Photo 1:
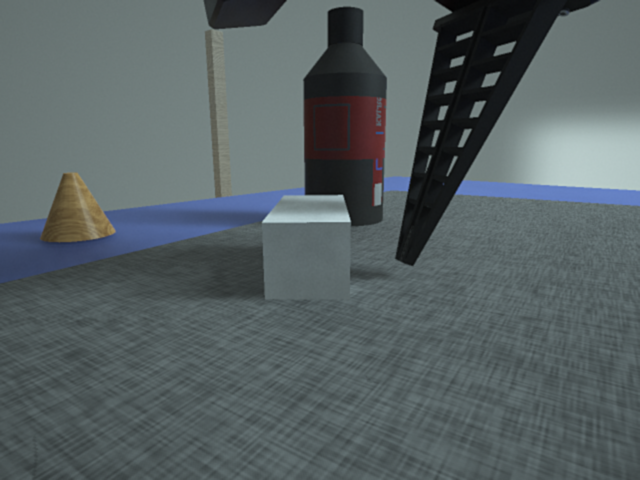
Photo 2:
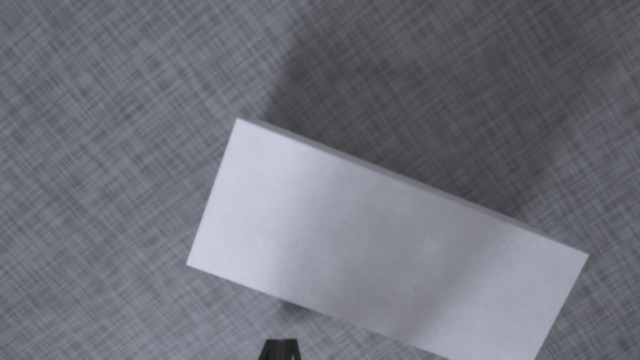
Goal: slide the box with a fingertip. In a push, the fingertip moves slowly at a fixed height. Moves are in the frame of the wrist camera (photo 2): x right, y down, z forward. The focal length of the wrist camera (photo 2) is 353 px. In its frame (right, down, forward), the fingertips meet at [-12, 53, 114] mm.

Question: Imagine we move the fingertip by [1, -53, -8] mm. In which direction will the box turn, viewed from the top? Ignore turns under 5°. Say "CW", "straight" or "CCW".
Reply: CW

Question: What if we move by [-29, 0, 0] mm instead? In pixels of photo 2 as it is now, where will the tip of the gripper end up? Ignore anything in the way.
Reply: [193, 343]

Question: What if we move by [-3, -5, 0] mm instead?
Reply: [273, 327]
